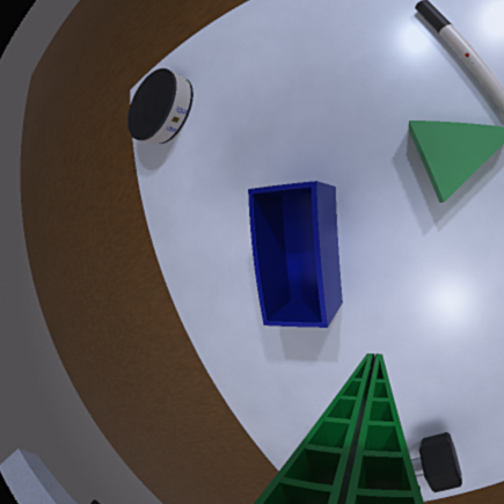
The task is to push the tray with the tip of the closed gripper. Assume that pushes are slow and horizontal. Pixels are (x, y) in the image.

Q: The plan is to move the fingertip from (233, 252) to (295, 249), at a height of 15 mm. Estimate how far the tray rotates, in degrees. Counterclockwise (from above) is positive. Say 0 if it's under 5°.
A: 0

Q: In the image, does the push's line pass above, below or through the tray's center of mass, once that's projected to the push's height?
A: Through it

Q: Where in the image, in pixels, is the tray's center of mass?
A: (300, 251)

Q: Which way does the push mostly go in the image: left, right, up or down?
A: right
